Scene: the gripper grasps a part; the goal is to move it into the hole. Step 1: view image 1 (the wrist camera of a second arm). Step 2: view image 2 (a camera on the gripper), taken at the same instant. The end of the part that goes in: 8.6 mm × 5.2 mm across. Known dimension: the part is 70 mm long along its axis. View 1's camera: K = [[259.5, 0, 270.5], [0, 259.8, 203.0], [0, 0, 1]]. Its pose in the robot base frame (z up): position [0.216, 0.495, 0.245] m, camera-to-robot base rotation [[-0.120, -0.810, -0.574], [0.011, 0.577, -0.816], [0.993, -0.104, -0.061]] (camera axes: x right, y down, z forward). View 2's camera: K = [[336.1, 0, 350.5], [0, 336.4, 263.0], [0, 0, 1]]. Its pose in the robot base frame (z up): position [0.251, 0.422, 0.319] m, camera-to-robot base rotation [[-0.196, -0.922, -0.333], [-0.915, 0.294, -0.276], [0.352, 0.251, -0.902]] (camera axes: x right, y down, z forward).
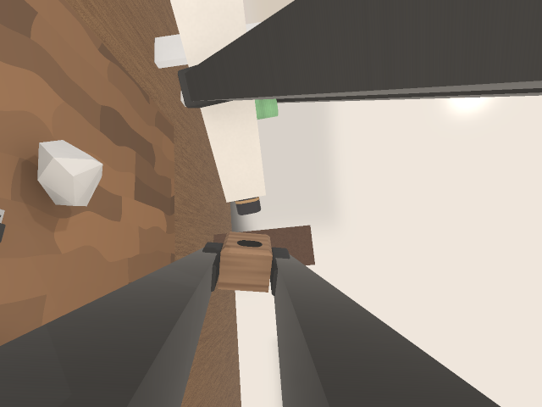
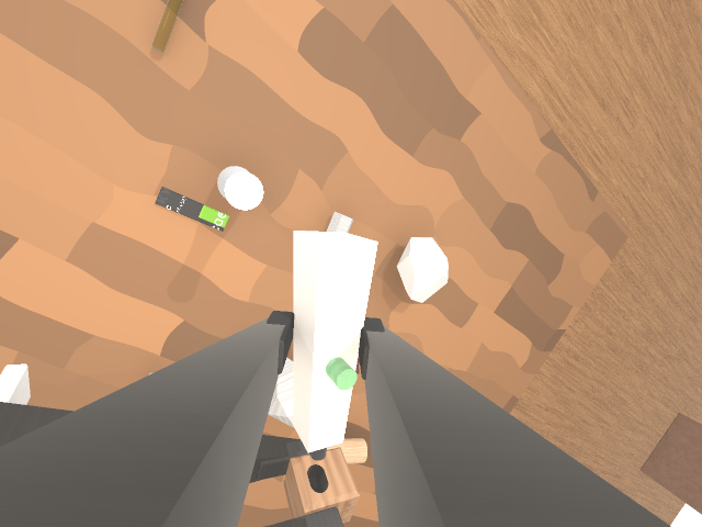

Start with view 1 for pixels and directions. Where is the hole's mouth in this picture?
(249, 243)
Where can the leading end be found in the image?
(249, 211)
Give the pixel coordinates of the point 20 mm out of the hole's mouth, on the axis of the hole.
(254, 192)
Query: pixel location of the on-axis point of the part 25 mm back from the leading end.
(235, 141)
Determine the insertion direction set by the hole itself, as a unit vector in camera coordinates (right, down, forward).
[-0.11, 0.97, 0.22]
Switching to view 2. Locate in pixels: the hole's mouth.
(317, 478)
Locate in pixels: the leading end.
(316, 451)
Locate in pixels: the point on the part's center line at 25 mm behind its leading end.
(321, 381)
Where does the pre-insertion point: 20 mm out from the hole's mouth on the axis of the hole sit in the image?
(331, 438)
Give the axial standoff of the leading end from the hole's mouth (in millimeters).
13.3 mm
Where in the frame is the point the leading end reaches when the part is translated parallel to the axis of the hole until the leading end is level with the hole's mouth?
(307, 477)
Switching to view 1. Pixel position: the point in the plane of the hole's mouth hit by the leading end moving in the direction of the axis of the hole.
(246, 246)
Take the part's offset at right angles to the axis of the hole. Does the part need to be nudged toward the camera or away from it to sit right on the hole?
Away from it
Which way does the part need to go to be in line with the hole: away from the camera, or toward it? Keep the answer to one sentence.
It needs to go away from the camera.
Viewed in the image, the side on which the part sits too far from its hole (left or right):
Left
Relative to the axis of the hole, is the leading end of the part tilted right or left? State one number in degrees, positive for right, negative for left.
+15
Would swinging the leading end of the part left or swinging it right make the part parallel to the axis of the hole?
left
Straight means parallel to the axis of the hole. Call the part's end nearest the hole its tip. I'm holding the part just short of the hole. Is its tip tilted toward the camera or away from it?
Away from the camera.
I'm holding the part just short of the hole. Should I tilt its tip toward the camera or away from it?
Toward the camera.
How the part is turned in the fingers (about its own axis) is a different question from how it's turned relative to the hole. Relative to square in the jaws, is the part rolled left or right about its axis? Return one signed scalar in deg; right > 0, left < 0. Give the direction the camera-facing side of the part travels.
+26
